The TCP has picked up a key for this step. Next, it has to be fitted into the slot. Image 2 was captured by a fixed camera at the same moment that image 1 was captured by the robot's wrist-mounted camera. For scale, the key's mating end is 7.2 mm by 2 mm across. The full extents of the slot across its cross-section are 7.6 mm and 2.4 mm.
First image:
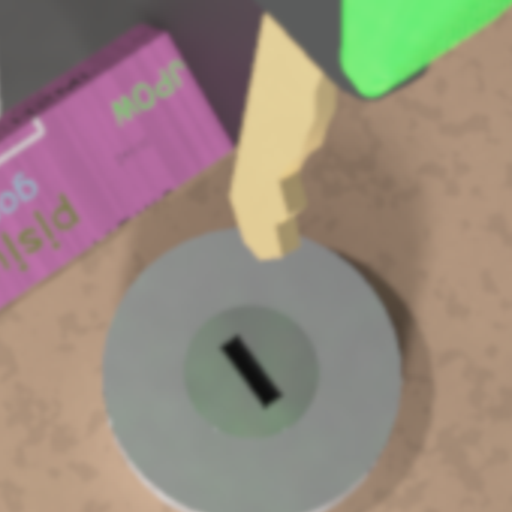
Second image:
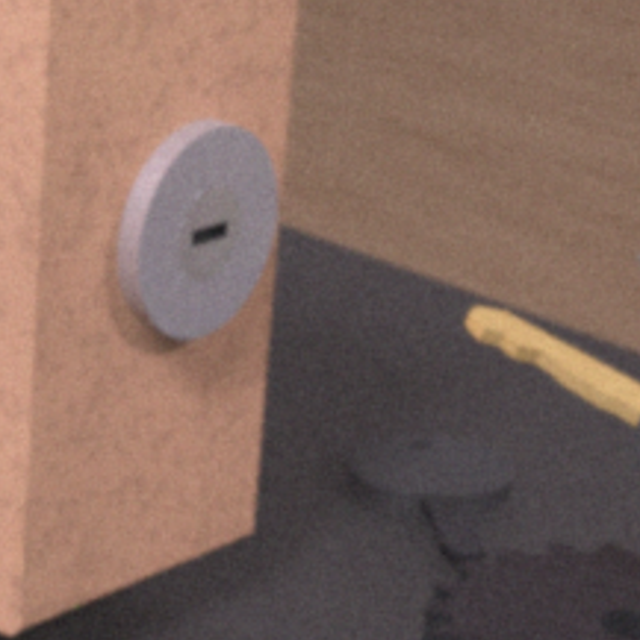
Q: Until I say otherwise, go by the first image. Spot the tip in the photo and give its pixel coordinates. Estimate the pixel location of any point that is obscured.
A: [261, 245]
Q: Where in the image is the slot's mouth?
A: [251, 371]
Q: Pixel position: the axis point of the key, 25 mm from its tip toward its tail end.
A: [305, 37]
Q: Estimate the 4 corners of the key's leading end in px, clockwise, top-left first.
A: [244, 241], [263, 231], [279, 249], [260, 259]
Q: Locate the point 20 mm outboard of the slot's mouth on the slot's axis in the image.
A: [255, 317]
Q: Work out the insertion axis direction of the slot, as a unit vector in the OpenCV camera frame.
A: [0.03, 0.41, 0.91]
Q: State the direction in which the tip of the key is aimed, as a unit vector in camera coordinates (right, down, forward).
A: [-0.09, 0.69, 0.72]
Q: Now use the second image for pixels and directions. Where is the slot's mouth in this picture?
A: [209, 233]
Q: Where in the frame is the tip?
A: [471, 315]
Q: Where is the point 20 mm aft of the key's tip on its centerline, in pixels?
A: [609, 390]
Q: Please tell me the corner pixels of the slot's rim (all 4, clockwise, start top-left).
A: [192, 230], [228, 219], [226, 236], [190, 247]
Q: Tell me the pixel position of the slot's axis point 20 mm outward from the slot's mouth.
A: [328, 270]
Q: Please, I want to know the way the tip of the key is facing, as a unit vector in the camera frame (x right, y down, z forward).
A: [-0.82, -0.50, 0.27]
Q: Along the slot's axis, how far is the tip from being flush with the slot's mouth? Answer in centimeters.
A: 4.28 cm
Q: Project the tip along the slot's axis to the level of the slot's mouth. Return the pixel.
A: [208, 233]
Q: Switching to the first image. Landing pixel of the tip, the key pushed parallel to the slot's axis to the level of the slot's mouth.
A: [252, 372]
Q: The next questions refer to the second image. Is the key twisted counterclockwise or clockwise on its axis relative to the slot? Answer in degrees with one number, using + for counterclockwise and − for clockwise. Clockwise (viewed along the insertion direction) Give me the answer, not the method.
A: -1
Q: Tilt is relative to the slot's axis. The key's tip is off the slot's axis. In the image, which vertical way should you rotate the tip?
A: Down
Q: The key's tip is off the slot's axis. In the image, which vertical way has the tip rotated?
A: Up
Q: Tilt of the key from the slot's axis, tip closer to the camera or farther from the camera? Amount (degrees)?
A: Closer, 18°
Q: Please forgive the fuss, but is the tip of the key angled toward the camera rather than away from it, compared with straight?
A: Yes
